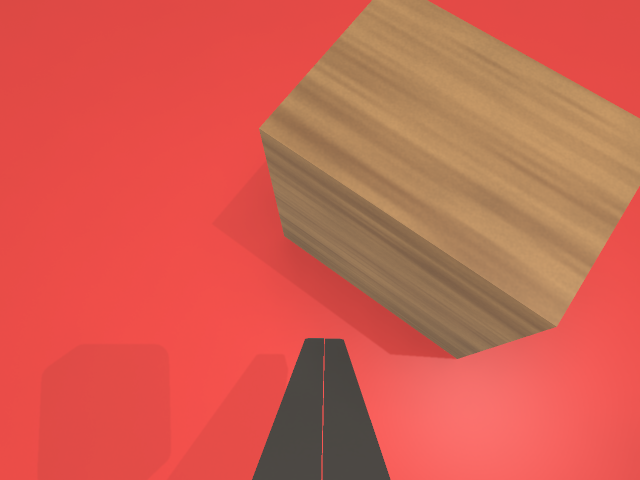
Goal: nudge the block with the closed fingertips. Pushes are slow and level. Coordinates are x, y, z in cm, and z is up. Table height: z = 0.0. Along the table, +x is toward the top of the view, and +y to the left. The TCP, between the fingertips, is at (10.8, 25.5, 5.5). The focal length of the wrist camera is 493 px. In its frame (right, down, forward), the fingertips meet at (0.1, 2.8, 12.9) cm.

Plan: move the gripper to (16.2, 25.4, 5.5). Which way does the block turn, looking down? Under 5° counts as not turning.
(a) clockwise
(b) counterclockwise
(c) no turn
a

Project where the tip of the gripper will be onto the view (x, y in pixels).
(327, 159)

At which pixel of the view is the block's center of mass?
(428, 198)

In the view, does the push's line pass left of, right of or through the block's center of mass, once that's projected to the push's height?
Left of it

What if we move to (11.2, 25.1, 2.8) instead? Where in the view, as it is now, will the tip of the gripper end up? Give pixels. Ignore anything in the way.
(336, 341)

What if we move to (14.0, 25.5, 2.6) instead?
(323, 257)

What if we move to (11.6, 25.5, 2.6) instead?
(324, 328)
